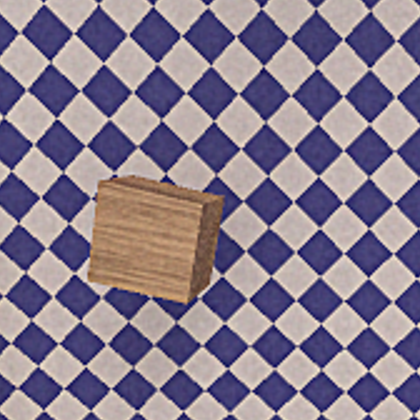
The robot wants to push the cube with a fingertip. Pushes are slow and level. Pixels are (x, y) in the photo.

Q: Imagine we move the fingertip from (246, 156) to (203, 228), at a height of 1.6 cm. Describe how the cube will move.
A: It slides, and turns clockwise by about 20° (seen from above).

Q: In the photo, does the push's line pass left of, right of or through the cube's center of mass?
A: Right of it

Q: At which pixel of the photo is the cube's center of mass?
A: (159, 237)

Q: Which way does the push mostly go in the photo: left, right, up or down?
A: down
